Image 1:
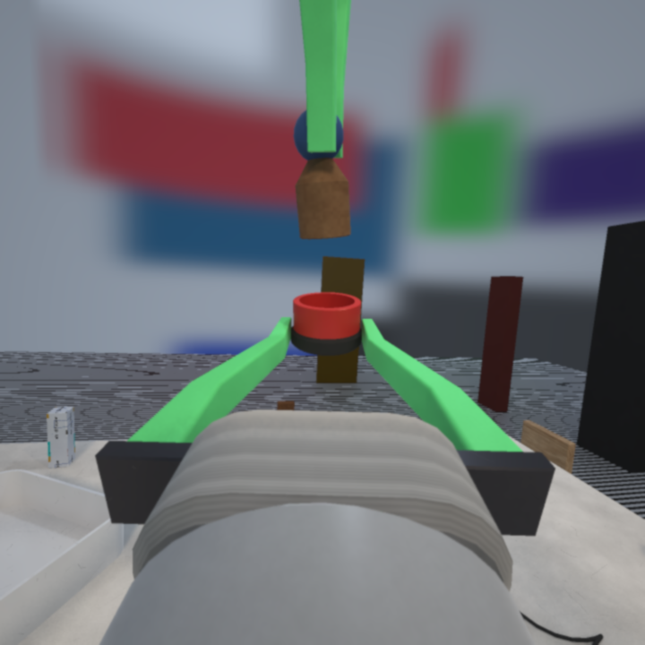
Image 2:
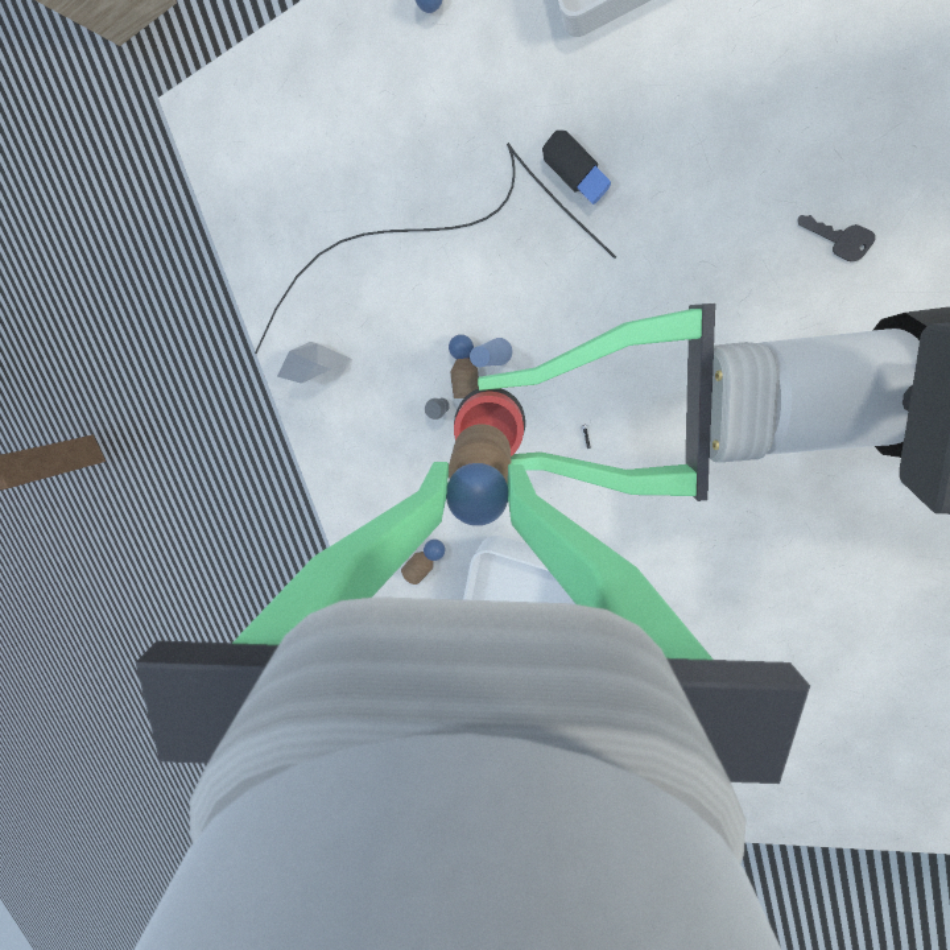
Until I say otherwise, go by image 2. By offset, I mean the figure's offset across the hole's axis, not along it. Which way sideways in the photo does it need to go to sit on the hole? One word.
right
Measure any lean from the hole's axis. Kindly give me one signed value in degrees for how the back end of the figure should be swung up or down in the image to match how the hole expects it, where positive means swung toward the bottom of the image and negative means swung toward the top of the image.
-5°
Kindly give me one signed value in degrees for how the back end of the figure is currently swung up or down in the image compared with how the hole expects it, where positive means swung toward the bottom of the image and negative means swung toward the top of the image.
+5°
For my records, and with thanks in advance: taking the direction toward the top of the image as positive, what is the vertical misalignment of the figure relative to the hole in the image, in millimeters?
-1.7 mm
